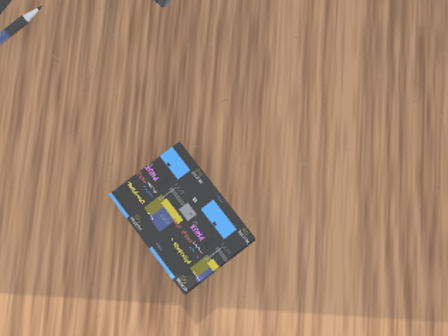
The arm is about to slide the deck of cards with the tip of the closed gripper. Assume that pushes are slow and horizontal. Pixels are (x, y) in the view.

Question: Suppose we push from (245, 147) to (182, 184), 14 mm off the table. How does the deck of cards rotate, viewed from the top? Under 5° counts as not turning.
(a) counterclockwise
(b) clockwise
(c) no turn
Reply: a
